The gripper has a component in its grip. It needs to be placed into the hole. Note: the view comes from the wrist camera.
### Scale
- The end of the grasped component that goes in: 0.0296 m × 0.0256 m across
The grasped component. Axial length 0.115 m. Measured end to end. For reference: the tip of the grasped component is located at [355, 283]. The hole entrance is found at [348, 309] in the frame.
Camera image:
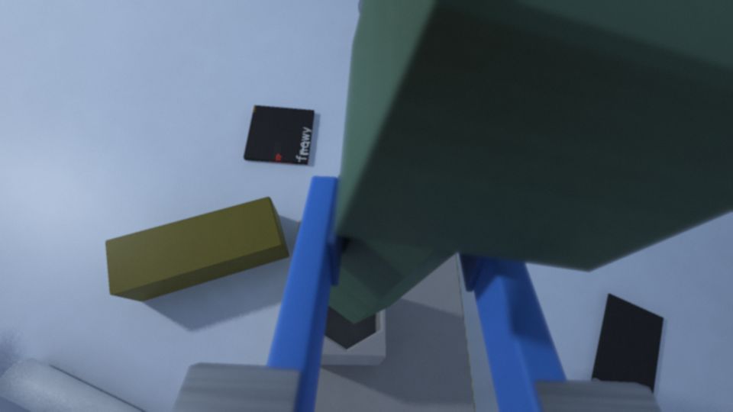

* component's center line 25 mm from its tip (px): [374, 259]
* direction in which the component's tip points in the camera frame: [-0.25, 0.48, 0.84]
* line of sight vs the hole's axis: 13°
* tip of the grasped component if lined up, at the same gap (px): [349, 286]
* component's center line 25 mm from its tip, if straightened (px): [358, 258]
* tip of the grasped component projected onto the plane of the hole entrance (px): [352, 306]
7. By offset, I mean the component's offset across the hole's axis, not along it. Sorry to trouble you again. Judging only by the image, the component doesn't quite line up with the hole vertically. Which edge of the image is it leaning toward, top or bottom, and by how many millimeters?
Top, 1.3 mm
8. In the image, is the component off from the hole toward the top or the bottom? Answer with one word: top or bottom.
top
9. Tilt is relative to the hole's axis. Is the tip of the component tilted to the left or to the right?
The tip is tilted to the left.
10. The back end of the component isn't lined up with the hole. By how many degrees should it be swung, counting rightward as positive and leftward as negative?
-11°
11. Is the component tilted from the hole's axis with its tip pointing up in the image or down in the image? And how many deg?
1° down
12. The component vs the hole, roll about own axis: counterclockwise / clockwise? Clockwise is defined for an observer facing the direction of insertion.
clockwise
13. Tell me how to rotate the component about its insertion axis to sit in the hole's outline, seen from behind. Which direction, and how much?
Counterclockwise, 2 degrees
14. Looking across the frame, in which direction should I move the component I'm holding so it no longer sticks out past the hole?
To the left.
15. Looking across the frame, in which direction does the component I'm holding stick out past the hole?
To the right.
